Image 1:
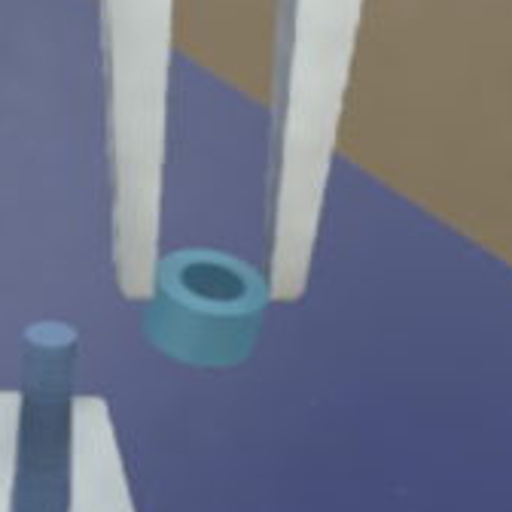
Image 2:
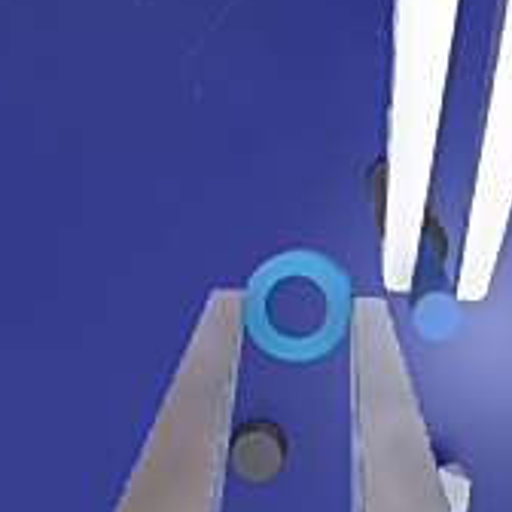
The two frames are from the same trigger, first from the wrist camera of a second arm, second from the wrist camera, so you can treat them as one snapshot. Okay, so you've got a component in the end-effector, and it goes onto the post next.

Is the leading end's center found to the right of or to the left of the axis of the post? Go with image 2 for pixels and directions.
left
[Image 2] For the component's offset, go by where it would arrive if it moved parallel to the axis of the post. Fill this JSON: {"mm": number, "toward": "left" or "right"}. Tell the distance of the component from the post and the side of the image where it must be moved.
{"mm": 24, "toward": "right"}
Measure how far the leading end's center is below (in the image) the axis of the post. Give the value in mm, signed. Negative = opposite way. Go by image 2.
-3
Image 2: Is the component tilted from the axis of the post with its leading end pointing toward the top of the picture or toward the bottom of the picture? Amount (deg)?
down, 9.1°
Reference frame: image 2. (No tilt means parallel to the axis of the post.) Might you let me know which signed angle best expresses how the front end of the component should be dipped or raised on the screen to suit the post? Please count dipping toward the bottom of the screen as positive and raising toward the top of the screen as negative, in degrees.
-9.1°
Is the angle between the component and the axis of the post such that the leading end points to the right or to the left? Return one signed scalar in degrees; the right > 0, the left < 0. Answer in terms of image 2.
4.7
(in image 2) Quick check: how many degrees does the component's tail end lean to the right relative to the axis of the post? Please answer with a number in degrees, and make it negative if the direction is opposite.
-4.7
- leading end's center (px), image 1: (197, 333)
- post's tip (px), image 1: (50, 333)
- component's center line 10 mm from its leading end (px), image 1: (211, 284)
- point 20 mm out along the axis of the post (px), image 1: (57, 223)
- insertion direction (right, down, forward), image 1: [-0.04, 0.87, 0.49]
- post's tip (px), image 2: (437, 316)
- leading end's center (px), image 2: (302, 301)
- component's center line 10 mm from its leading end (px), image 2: (296, 306)
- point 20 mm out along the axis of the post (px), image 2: (448, 348)
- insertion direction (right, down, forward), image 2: [0.05, -0.23, 0.97]
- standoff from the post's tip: 2 mm
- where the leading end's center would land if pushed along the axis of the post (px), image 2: (302, 298)
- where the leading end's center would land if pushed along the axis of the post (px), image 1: (196, 342)
